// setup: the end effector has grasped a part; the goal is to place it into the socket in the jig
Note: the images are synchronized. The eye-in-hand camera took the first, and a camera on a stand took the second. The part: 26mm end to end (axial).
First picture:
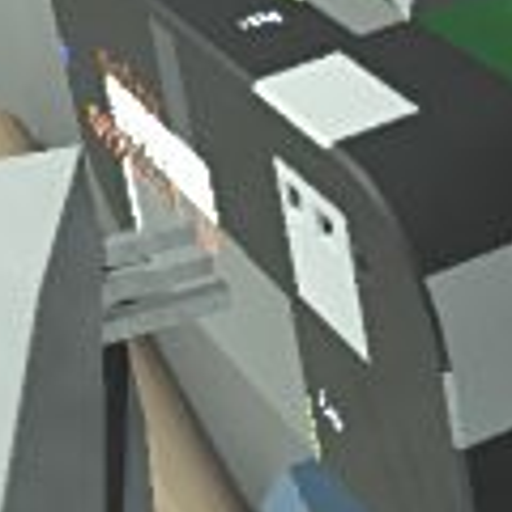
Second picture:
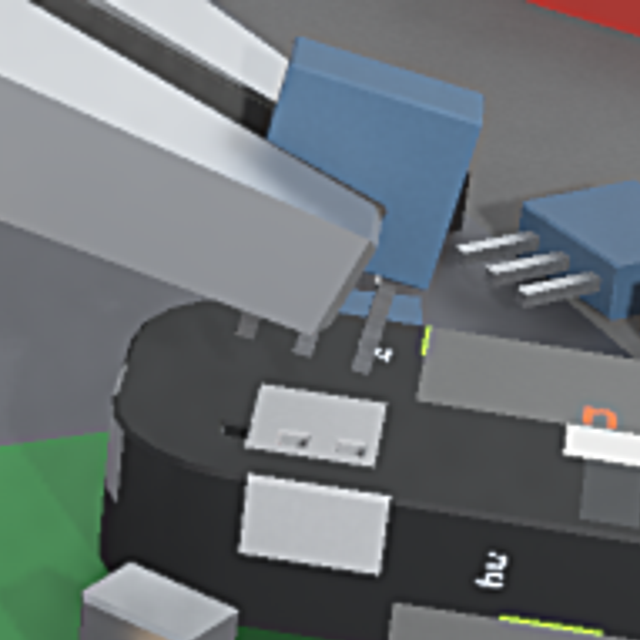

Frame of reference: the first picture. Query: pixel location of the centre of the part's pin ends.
[210, 259]

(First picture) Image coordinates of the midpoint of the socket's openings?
[325, 229]

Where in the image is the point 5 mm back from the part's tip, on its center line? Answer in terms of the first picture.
[141, 278]

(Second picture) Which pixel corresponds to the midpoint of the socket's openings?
[292, 438]

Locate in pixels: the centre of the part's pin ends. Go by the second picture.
[303, 350]

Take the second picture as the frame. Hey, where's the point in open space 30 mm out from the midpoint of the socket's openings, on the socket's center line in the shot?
[332, 114]

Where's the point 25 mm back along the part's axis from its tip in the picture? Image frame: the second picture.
[386, 87]

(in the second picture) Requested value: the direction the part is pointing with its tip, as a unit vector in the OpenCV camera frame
[-0.30, 0.77, 0.56]

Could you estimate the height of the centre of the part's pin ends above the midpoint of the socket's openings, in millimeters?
8.9 mm

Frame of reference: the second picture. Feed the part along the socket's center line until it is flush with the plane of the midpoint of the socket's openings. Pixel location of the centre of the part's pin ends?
[291, 443]

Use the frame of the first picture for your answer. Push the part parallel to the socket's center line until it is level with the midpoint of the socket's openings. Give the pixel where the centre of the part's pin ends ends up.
[322, 217]

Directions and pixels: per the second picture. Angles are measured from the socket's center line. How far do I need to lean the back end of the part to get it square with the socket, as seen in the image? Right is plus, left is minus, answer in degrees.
-10°

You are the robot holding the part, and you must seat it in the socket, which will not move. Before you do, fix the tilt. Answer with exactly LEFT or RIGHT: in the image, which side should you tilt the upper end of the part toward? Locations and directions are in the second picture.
LEFT

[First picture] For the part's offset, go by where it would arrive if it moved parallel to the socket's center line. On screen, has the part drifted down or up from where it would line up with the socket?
Up
